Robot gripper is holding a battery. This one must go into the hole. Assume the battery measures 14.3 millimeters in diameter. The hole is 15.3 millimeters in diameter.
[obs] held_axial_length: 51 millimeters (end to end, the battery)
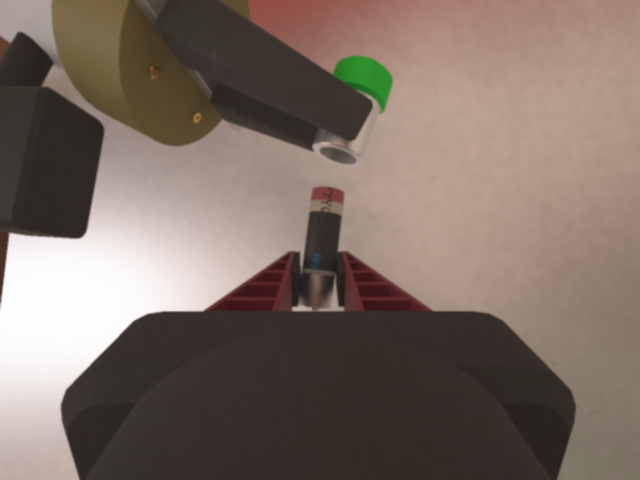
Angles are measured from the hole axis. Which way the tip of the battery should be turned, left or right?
It should be turned to the right.
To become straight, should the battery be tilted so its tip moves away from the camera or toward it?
It should be tilted so its tip moves toward the camera.
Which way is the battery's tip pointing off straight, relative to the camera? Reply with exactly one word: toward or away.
away
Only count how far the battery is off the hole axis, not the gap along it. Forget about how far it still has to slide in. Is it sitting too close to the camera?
No
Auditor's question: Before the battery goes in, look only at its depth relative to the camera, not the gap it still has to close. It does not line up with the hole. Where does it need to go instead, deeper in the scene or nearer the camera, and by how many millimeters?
Nearer the camera, 15.9 mm
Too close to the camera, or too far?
Too far.
